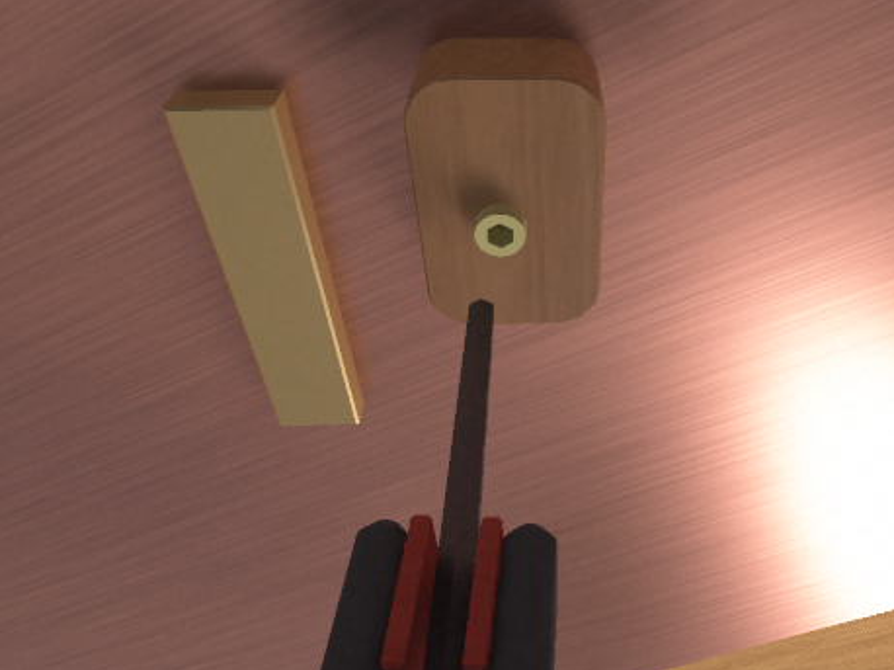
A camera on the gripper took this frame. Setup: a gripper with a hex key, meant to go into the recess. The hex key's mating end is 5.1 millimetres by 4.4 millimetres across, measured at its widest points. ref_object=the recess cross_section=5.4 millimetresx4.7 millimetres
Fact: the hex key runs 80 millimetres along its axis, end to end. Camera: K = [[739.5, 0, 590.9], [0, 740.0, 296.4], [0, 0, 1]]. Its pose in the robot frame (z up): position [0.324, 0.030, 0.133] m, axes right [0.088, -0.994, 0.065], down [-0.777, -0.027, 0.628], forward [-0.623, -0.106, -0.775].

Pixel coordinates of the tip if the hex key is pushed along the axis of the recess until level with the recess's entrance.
(483, 286)
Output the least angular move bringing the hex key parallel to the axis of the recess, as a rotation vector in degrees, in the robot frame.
[0, -9, 0]
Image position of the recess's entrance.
(500, 235)
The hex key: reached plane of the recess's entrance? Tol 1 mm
no
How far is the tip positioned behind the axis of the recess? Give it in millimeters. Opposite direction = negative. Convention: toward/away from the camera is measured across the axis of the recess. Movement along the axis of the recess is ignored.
11.9
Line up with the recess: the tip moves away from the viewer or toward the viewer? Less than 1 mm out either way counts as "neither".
toward
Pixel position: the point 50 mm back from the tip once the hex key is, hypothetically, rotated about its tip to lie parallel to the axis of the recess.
(462, 555)
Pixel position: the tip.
(481, 309)
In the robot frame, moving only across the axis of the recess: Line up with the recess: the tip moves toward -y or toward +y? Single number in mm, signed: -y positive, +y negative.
3.0
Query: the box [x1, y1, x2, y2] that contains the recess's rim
[486, 224, 513, 247]
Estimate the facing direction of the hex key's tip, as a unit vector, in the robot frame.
[-0.15, 0.00, -0.99]
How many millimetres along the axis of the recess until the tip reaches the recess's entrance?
6.7 mm
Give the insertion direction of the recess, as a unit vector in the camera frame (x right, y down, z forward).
[-0.07, -0.63, 0.78]
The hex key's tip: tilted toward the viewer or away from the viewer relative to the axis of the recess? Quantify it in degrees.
away, 8.7 deg
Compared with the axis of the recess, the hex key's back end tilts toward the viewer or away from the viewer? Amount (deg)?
toward, 8.7 deg
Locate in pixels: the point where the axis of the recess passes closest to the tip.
(499, 257)
